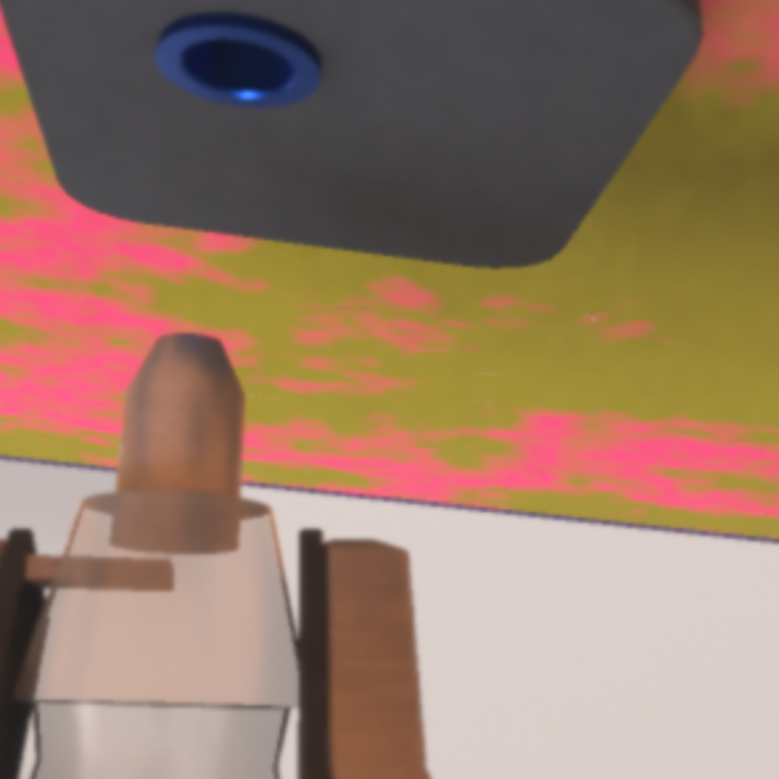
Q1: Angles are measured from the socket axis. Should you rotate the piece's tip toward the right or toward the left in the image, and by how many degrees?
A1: Toward the right, 6°
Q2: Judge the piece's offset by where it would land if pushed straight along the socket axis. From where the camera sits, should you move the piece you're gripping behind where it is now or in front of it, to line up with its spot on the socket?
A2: In front
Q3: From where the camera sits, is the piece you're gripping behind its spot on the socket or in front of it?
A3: Behind
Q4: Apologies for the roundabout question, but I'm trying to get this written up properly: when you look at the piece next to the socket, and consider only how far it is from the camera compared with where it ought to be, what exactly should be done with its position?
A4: Move it closer to the camera
